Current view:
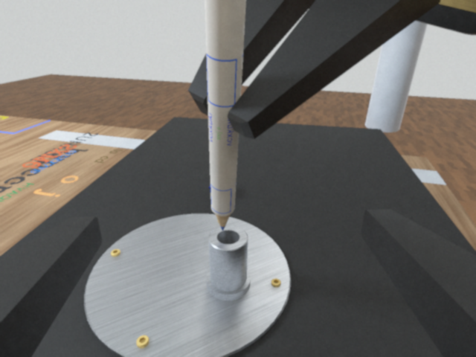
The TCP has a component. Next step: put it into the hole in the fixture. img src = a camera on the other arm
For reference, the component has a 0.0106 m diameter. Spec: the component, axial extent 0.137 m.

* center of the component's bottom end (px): (222, 229)
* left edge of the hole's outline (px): (216, 237)
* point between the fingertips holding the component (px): (218, 117)
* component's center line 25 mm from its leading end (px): (223, 196)
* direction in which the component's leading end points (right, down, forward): [-0.04, 0.70, 0.72]
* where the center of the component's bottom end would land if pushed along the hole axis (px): (222, 234)
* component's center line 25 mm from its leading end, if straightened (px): (222, 185)
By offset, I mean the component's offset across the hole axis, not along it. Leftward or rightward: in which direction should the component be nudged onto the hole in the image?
Rightward
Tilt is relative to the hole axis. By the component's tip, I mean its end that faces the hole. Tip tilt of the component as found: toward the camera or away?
As found, the tip is tilted 19° away from the camera.
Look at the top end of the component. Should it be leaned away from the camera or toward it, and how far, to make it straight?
Away from the camera, 19 degrees
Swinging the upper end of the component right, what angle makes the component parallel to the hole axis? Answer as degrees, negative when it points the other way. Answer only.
-1
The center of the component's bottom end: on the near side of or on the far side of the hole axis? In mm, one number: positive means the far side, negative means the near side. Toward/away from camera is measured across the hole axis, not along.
2
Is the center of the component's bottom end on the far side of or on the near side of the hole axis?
far side
